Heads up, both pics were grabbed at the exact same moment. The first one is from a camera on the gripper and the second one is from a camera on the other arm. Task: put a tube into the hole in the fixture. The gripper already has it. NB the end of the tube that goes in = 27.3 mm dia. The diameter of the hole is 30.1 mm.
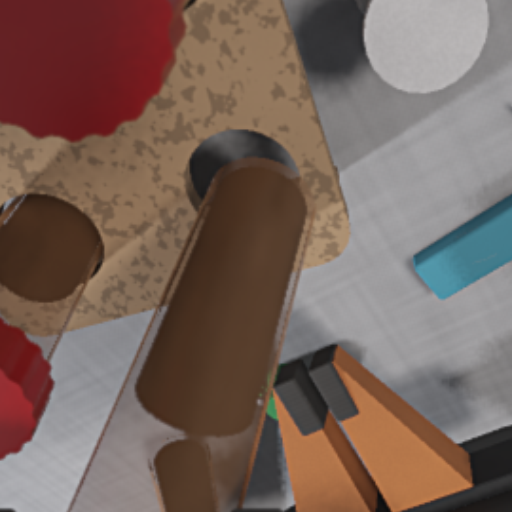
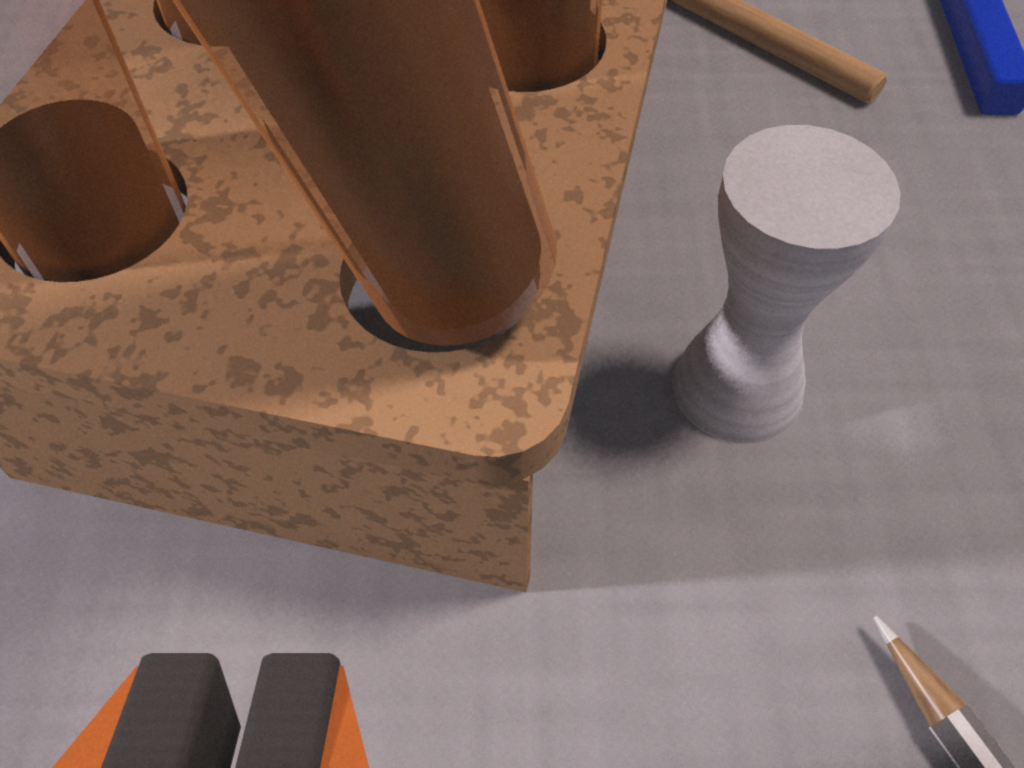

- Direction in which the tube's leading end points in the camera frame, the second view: [0.24, 0.48, 0.85]

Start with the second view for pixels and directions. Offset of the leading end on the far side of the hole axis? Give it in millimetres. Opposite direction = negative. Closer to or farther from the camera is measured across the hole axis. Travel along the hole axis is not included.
-4.5

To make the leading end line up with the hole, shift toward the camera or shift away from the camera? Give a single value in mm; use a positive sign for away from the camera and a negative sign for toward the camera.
4.5
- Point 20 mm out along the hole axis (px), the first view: (235, 224)
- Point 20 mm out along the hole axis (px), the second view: (429, 171)
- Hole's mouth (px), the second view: (440, 271)
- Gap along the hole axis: 5.7 mm

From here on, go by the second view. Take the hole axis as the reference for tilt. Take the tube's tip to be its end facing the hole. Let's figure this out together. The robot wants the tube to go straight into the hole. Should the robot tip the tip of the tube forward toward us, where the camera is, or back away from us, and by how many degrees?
Forward toward us, 2.8 degrees.

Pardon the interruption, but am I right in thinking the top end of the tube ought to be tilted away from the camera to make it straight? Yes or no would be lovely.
Yes
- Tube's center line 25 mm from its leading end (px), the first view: (240, 269)

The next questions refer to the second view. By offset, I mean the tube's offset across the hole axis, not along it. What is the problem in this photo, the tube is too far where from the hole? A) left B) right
B

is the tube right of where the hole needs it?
yes
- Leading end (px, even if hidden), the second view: (464, 266)
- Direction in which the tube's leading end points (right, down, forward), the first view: [0.16, -0.74, 0.65]
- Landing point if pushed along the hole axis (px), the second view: (466, 292)
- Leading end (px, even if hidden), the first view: (263, 201)
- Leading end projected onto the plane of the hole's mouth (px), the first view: (264, 190)
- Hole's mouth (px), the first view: (243, 185)
